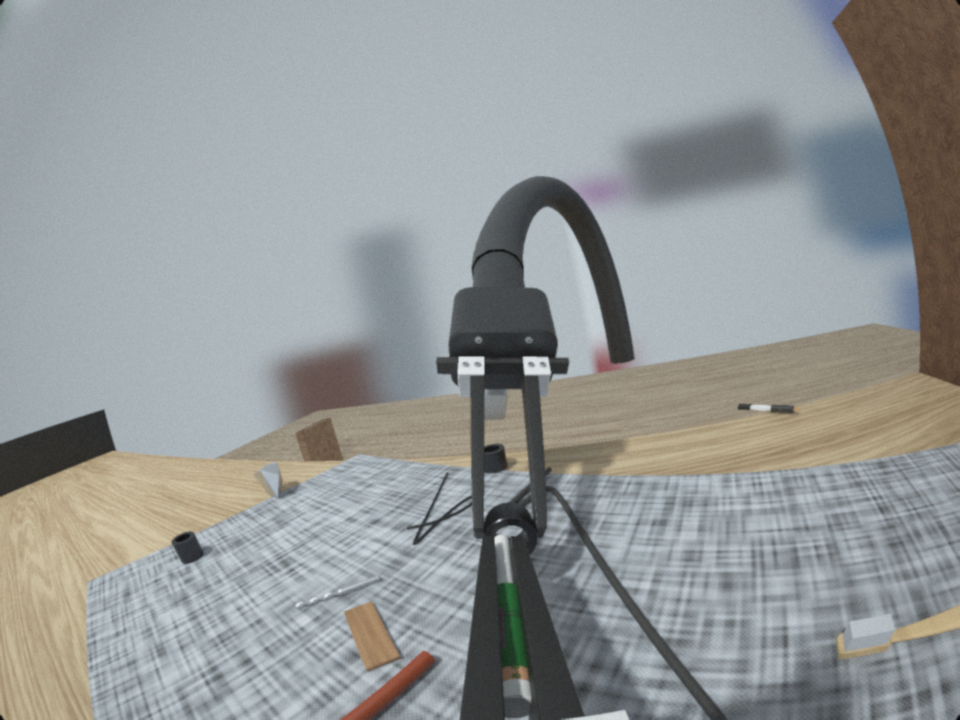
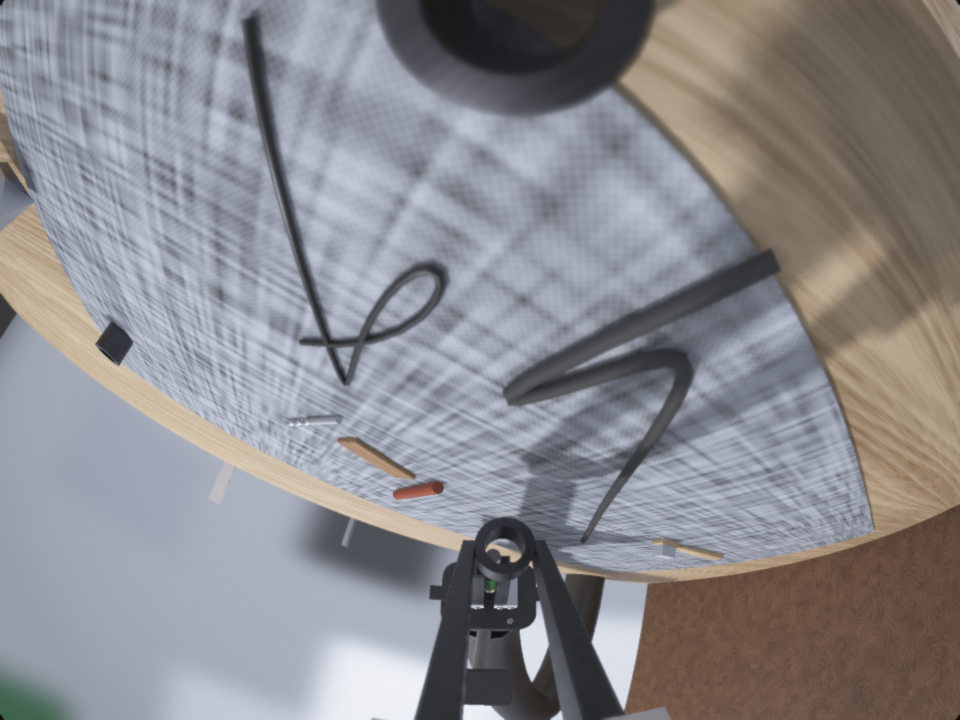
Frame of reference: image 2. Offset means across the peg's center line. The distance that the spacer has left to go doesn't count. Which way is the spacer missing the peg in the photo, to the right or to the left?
It's missing it to the right.
